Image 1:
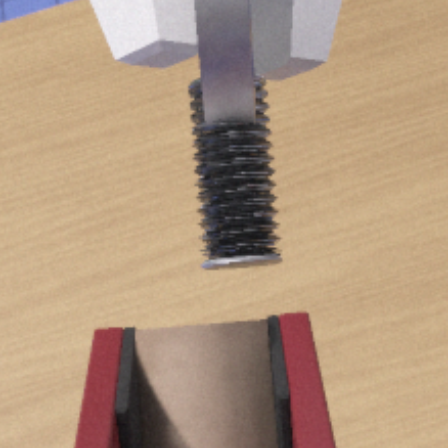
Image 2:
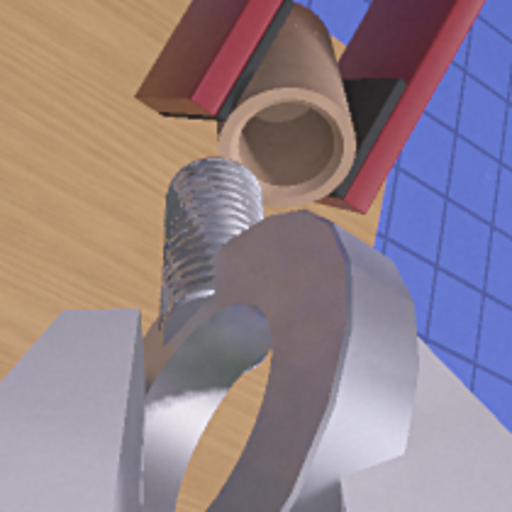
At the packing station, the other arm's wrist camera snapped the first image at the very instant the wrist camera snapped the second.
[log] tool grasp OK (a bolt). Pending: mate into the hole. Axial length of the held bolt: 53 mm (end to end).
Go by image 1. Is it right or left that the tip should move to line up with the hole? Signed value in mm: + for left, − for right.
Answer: 5
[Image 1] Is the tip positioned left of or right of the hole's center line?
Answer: right
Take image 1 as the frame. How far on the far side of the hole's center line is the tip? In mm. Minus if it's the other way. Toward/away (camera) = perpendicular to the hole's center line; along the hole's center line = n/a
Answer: 6
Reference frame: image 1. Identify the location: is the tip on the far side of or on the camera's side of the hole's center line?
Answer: far side
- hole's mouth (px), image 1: (201, 324)
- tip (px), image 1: (242, 265)
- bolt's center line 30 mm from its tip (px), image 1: (222, 21)
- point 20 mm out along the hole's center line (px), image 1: (188, 145)
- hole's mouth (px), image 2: (286, 149)
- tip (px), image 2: (214, 196)
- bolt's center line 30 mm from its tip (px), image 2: (218, 401)
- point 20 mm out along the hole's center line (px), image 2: (301, 259)
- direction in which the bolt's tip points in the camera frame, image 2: [-0.01, -0.49, 0.87]
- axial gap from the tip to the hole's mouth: 6 mm
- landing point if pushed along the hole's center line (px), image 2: (213, 165)
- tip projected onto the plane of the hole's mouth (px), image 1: (246, 320)
